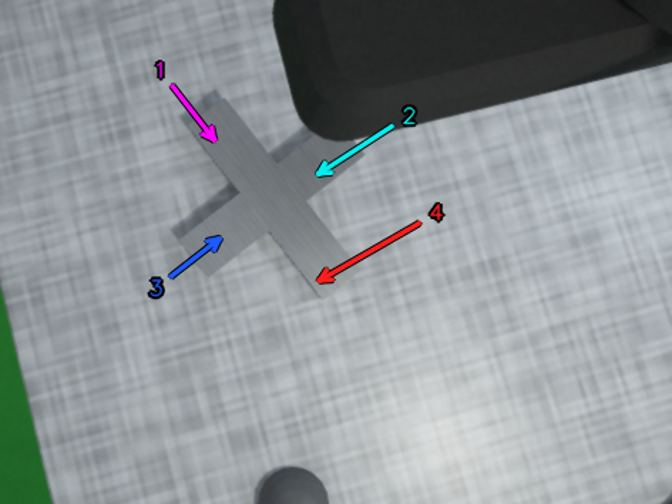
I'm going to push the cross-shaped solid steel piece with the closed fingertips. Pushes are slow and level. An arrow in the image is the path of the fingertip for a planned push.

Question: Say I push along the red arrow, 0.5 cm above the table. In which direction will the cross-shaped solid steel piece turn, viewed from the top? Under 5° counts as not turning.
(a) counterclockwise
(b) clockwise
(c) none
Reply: b
